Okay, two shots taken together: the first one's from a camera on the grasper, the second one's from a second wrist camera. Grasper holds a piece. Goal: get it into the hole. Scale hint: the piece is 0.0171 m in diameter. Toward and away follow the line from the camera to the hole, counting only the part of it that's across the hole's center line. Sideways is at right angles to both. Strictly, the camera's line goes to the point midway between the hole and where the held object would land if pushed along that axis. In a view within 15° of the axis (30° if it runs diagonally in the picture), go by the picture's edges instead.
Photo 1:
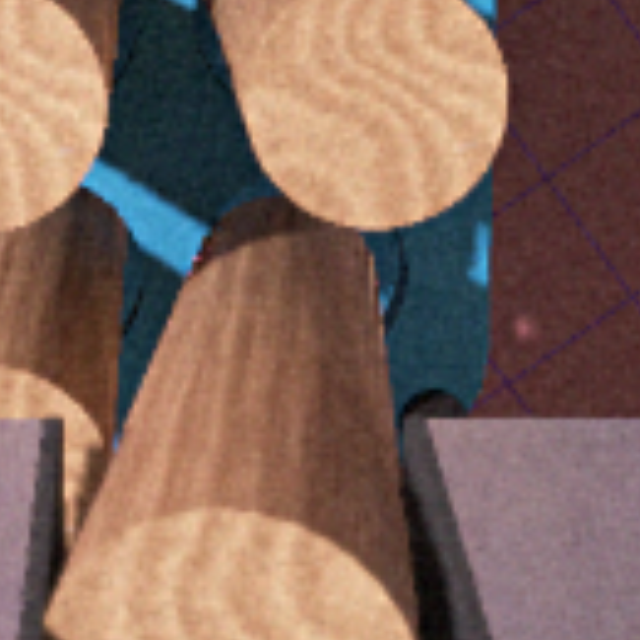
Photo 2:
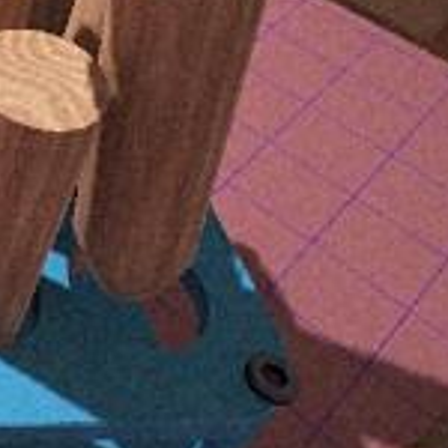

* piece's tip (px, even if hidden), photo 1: (287, 262)
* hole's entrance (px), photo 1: (301, 275)
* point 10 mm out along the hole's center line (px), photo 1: (312, 307)
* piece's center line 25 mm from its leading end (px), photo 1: (277, 330)
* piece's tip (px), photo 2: (124, 272)
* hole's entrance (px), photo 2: (136, 285)
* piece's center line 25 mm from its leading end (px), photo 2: (147, 167)
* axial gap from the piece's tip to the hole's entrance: 0.1 cm
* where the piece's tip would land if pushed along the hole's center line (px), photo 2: (123, 275)
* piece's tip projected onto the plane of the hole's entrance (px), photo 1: (286, 259)

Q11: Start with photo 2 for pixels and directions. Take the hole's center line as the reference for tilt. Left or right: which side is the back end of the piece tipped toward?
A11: Left

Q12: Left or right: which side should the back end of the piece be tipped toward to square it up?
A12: Right

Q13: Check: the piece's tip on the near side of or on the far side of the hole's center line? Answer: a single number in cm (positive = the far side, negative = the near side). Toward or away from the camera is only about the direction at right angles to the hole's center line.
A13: 0.0
